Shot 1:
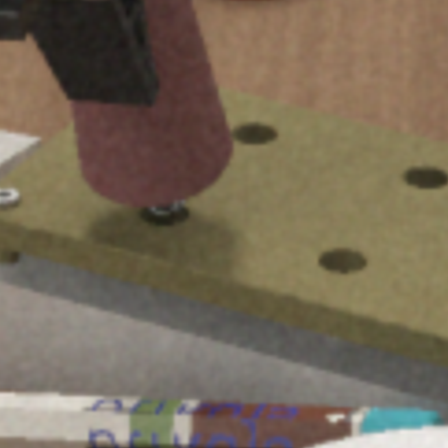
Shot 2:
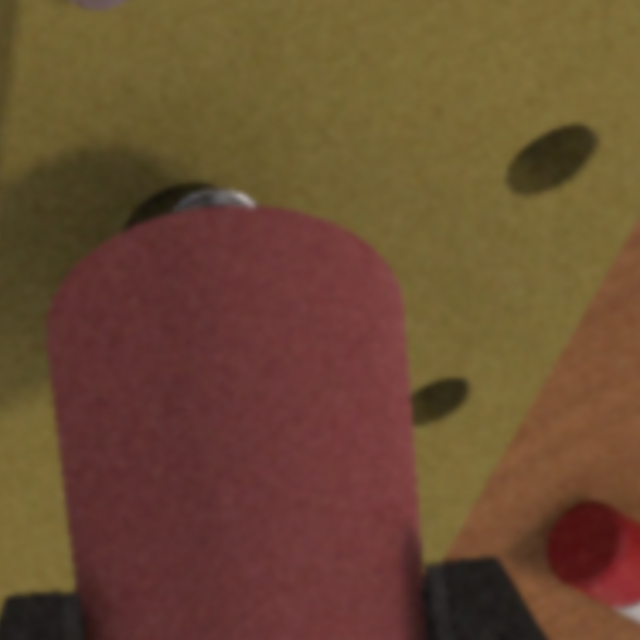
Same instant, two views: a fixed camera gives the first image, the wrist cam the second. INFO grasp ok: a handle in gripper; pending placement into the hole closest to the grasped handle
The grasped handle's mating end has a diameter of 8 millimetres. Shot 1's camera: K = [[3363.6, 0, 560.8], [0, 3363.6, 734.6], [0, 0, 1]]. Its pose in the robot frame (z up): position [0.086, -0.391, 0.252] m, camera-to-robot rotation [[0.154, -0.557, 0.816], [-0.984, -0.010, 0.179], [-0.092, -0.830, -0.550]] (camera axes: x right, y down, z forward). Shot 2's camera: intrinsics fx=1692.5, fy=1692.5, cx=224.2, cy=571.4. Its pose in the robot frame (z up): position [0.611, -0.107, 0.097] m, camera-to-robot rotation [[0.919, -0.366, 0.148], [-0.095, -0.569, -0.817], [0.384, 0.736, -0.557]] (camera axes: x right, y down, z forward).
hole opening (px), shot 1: [164, 213]
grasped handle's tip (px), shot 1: [166, 200]
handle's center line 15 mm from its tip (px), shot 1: [153, 140]
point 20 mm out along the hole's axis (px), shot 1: [163, 116]
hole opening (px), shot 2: [176, 223]
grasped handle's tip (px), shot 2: [214, 219]
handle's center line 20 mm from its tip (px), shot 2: [233, 414]
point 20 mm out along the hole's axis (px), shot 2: [264, 412]
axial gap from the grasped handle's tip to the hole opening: 1 mm
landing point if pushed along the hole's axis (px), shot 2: [209, 209]
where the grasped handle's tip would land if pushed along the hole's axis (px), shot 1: [166, 205]

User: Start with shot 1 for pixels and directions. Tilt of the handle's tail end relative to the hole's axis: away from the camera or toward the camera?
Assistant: toward

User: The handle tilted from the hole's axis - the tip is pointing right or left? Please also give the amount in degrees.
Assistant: 8.5° right

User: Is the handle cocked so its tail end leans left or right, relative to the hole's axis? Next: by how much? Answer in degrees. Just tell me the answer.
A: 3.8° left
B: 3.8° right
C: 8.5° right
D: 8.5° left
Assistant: D

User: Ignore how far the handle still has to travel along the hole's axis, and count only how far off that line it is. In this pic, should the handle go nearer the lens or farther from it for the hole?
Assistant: Nearer

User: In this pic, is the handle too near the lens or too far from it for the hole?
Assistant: Too far

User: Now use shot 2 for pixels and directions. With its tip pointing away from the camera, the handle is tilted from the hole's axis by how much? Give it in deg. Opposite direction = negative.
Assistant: +8.3

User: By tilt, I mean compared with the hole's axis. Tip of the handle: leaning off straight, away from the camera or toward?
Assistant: Away
